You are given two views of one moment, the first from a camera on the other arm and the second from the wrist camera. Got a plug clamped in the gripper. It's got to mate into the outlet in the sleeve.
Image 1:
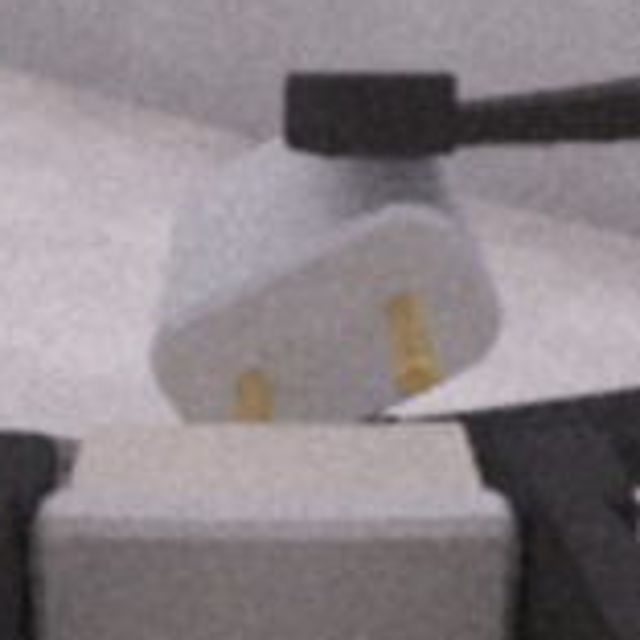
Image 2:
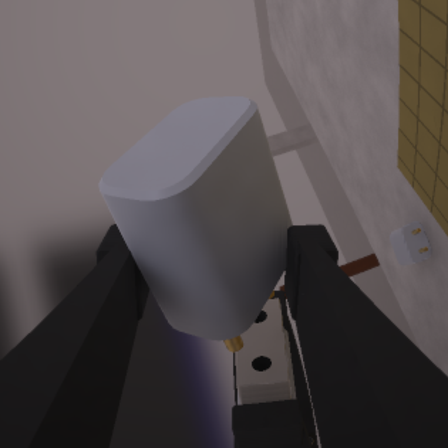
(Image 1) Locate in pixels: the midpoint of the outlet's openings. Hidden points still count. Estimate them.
[274, 495]
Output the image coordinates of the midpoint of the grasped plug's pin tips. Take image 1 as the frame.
[332, 420]
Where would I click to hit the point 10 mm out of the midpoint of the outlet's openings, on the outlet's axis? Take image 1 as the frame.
[274, 452]
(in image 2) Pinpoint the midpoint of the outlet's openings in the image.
[259, 339]
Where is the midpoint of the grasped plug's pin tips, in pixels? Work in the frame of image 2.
[252, 320]
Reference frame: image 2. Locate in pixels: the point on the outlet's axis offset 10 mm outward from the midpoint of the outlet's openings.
[256, 318]
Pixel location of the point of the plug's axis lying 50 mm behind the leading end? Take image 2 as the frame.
[194, 174]
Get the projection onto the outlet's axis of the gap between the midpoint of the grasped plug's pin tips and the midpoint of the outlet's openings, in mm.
16.3 mm
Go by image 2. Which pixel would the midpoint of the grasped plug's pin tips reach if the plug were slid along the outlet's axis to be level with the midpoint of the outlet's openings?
[257, 354]
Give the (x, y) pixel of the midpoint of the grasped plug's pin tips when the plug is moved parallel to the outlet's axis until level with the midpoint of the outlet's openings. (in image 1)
[339, 486]
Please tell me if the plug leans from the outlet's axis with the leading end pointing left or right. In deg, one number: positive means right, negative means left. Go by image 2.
+8
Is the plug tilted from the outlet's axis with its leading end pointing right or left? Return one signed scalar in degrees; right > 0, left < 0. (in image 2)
+8
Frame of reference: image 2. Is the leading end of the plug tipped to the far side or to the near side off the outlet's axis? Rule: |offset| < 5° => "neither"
neither
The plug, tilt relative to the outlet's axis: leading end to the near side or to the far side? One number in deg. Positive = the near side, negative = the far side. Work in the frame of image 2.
+1
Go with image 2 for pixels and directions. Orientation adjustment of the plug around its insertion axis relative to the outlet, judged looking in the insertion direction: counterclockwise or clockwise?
counterclockwise
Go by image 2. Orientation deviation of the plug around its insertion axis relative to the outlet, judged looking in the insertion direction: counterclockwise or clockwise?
clockwise
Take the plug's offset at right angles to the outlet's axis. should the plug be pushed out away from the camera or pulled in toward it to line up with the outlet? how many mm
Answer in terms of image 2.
pushed out away from the camera, 5.8 mm
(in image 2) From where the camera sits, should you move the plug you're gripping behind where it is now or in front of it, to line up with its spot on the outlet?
Behind
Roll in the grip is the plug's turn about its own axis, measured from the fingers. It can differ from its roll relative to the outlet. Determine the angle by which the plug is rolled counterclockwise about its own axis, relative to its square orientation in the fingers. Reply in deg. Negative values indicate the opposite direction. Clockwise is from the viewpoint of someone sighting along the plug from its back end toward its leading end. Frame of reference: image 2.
-30
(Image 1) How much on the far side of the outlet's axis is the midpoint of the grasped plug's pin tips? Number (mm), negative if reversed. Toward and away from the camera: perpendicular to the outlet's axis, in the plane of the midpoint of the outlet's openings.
-0.6
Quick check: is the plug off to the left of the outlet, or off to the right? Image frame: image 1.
It's off to the right.
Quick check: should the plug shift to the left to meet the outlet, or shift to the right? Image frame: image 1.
It should shift to the left.
